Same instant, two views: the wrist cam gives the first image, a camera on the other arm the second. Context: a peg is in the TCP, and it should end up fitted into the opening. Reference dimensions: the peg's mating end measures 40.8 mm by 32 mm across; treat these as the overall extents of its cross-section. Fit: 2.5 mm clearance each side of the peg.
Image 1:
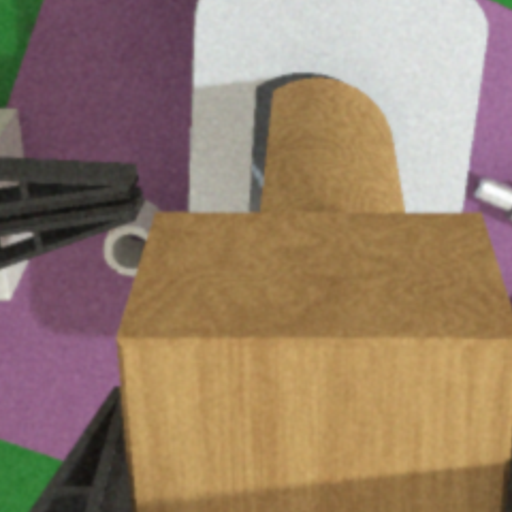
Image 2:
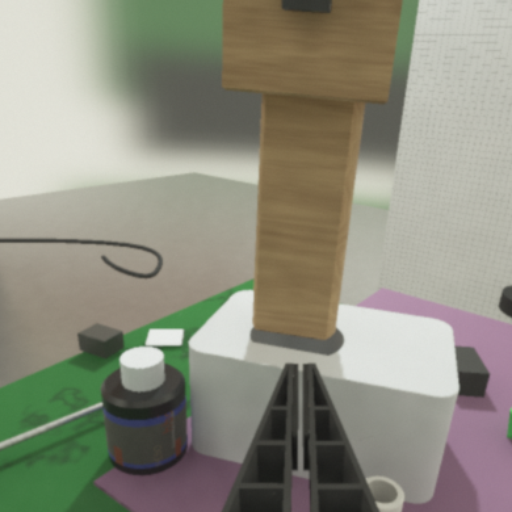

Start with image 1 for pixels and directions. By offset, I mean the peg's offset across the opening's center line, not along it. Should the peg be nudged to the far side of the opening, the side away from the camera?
Yes
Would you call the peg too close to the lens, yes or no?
Yes
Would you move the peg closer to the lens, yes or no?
No
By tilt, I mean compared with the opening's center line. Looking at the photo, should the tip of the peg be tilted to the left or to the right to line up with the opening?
To the left.
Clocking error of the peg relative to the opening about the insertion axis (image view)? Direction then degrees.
CCW 4 deg
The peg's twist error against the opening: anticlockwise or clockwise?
The twist error is anticlockwise.
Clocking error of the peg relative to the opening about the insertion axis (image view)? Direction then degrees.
CCW 4 deg
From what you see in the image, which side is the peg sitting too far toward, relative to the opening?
The right
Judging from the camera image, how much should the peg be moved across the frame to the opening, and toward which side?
3.8 mm toward the left
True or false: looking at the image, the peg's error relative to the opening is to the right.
True
